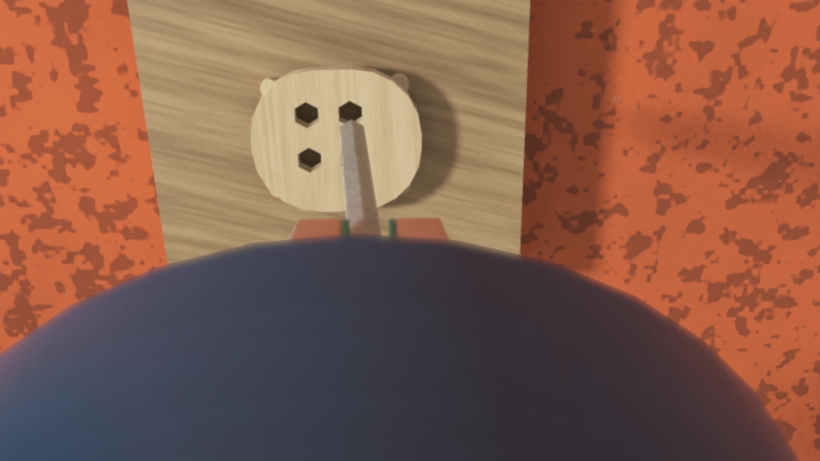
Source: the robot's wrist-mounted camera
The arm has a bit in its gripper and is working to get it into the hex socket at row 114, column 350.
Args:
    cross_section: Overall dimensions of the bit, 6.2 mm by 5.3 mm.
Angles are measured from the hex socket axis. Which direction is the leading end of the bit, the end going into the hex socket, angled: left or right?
left
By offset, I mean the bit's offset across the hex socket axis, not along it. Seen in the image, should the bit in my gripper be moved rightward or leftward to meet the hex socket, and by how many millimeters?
Leftward, 1.3 mm
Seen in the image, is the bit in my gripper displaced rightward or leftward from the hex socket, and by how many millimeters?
Rightward, 1.3 mm
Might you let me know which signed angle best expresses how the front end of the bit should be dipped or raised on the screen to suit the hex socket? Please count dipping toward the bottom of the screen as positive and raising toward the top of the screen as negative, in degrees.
+3°
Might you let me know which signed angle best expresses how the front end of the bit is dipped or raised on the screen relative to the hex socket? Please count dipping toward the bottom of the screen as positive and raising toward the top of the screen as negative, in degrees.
-3°
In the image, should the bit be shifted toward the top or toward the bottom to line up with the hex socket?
Toward the bottom
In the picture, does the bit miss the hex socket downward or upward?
It misses upward in the picture.
